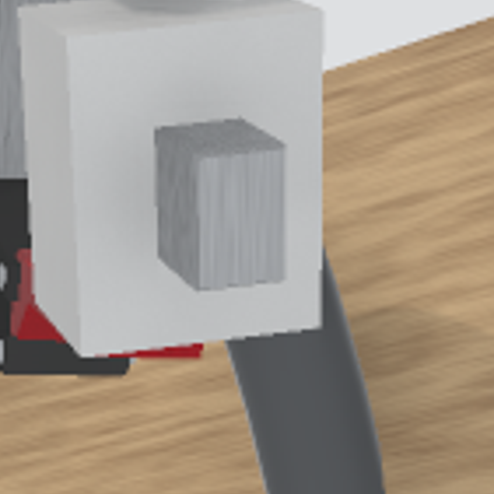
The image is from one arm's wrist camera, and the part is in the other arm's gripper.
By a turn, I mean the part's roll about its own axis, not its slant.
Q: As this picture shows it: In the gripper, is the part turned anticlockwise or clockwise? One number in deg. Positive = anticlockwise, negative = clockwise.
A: 8

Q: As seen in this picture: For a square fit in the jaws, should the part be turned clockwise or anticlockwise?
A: Clockwise

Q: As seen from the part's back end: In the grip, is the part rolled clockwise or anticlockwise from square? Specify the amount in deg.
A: Clockwise, 8°

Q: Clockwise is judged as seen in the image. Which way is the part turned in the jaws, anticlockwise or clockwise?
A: Anticlockwise
